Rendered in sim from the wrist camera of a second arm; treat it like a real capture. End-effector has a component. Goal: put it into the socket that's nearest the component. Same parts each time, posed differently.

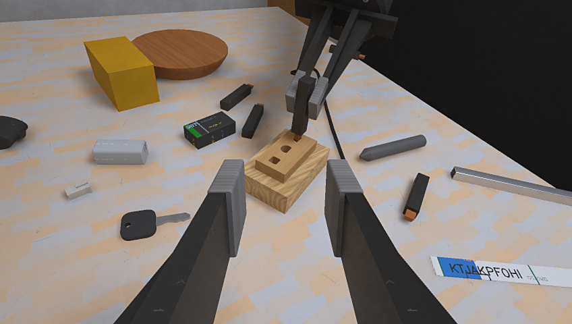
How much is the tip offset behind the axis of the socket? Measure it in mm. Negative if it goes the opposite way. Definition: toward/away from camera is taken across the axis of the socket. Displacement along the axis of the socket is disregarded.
-0.2
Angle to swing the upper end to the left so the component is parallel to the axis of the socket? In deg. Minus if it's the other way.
0
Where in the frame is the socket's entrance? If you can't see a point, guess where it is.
[297, 138]
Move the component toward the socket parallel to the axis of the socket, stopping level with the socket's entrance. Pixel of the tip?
[297, 139]

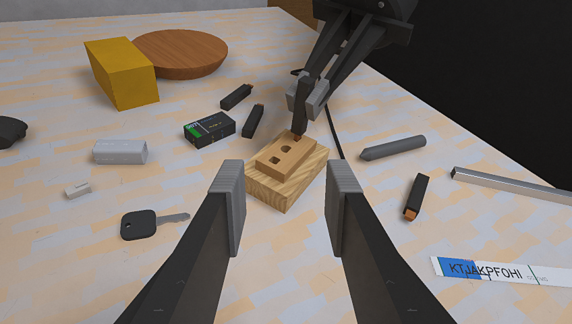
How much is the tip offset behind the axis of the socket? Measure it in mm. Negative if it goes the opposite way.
0.0
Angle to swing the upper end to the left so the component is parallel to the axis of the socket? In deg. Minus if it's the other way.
0
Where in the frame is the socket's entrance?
[297, 138]
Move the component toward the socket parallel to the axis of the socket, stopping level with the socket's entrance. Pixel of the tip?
[297, 138]

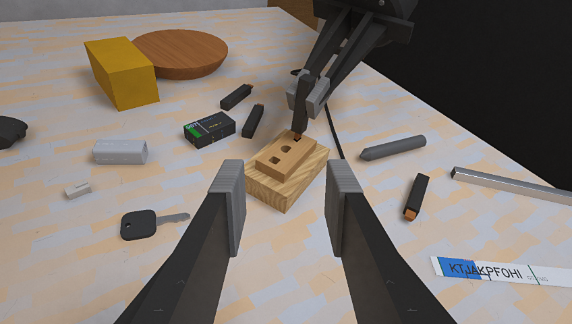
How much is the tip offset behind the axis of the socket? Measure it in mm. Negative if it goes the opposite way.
+0.2
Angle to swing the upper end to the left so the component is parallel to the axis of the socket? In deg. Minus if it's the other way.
0
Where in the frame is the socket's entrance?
[297, 138]
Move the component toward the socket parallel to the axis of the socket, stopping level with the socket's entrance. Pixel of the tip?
[297, 138]

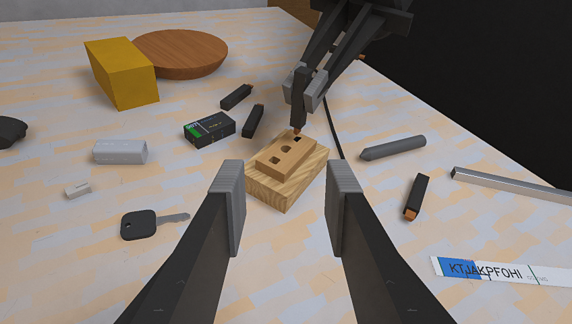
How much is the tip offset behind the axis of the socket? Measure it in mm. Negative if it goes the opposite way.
-2.7
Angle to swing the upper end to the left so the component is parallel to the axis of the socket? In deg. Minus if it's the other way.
-3
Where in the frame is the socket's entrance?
[297, 138]
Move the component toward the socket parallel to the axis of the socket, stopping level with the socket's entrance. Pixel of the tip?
[295, 140]

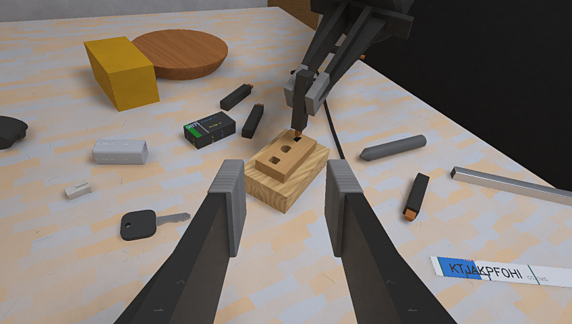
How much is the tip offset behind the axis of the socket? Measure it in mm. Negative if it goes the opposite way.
-2.7
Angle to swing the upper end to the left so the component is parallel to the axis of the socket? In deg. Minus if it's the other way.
-2
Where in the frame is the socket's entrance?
[297, 138]
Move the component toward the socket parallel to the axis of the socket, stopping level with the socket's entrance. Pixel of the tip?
[296, 140]

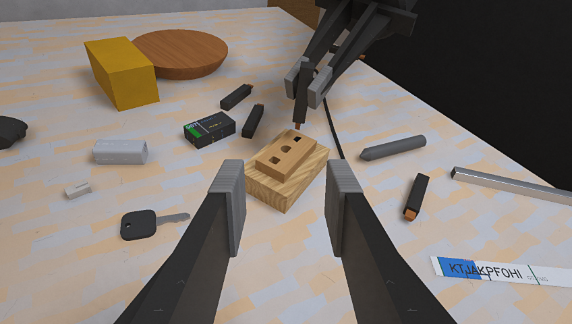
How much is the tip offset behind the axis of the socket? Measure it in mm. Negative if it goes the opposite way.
+1.6
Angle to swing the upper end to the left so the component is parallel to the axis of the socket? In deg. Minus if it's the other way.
0
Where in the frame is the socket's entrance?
[297, 138]
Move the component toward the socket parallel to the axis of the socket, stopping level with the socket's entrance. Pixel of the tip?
[295, 137]

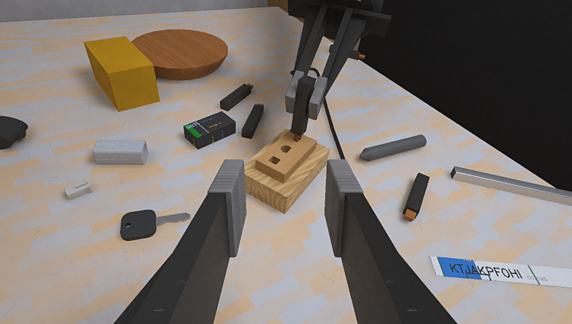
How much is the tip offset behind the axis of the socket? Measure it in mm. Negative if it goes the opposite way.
-0.1
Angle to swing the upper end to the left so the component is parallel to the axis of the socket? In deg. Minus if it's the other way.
0
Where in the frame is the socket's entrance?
[297, 138]
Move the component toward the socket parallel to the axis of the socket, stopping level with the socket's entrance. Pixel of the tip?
[297, 138]

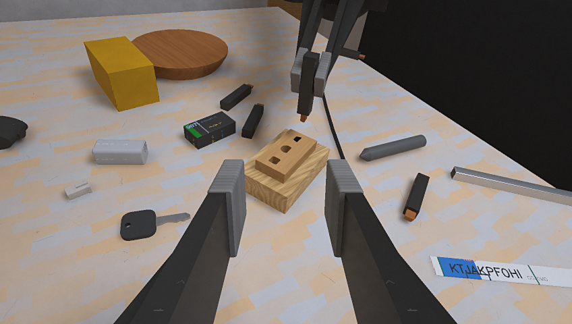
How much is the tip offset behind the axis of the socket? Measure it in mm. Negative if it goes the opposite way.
+4.2
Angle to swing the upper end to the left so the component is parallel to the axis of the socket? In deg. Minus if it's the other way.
-2
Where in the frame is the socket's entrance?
[297, 138]
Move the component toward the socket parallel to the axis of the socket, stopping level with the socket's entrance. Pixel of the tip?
[300, 136]
